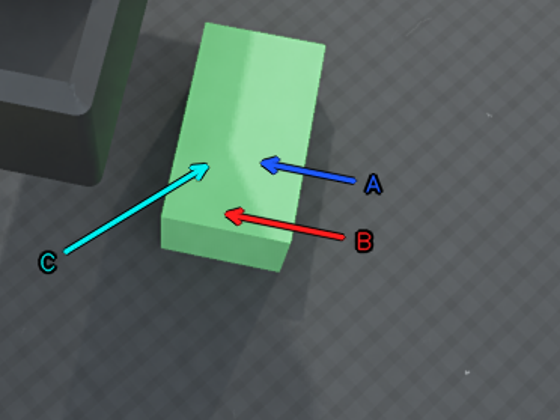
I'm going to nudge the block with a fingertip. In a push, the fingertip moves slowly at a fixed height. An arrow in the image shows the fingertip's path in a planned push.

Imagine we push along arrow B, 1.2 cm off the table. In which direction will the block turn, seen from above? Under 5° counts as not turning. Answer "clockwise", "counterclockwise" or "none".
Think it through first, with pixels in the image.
The push goes from (342, 237) to (228, 214).
In the image, it goes mostly left.
The center of mass is at (242, 147).
The push's line passes below the center of mass.
Pushing left, below the center of mass, turns it clockwise.
Answer: clockwise
